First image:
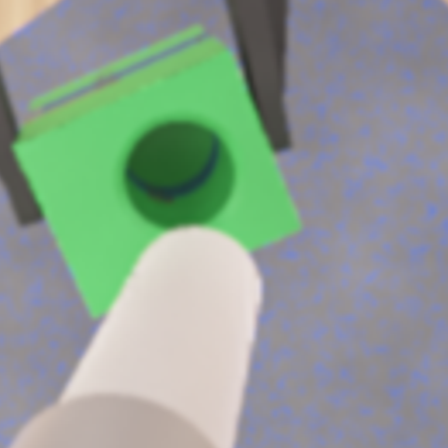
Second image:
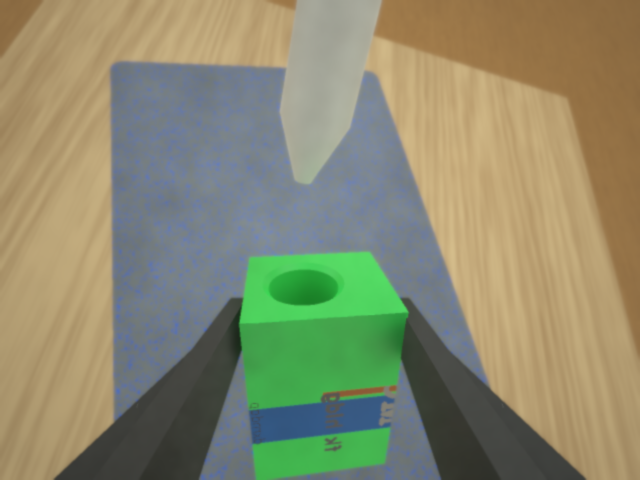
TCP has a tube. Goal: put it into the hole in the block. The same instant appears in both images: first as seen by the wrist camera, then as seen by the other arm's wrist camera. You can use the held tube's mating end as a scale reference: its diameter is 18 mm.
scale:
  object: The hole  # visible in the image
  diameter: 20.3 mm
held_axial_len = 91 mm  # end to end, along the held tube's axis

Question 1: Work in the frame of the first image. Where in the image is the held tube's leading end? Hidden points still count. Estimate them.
[208, 256]
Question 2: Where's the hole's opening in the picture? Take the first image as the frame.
[180, 178]
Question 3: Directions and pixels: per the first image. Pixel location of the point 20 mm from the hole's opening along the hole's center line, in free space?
[189, 204]
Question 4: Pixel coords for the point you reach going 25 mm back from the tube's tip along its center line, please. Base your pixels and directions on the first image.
[188, 310]
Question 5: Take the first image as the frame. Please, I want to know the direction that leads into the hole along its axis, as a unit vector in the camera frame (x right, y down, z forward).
[0.00, -0.28, 0.96]
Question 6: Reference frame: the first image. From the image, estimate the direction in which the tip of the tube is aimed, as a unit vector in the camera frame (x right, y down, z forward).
[0.20, -0.30, 0.93]
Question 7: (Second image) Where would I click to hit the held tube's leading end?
[302, 181]
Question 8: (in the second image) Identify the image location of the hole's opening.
[303, 281]
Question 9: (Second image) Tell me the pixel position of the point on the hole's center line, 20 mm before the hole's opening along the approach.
[303, 216]
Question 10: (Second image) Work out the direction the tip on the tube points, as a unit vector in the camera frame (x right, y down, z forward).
[-0.22, 0.88, 0.42]
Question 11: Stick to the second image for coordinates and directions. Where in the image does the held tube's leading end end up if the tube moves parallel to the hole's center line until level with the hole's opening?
[303, 269]
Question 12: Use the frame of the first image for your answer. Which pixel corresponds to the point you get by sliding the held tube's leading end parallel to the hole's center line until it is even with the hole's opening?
[192, 214]
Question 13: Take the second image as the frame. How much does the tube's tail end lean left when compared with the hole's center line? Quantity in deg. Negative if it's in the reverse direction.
-12
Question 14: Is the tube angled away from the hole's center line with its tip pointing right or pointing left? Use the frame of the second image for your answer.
left
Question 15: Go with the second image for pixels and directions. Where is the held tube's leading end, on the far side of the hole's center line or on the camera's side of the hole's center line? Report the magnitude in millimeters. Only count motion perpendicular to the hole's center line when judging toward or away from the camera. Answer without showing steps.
7 mm to the far side
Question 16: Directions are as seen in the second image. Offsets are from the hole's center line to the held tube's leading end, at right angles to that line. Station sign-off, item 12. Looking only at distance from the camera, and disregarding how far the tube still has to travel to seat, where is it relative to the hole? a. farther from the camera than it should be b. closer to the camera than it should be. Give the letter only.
a
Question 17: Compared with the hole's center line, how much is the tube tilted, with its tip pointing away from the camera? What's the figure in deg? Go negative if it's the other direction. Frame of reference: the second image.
3
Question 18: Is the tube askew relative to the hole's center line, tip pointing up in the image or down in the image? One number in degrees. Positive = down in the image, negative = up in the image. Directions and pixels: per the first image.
-1
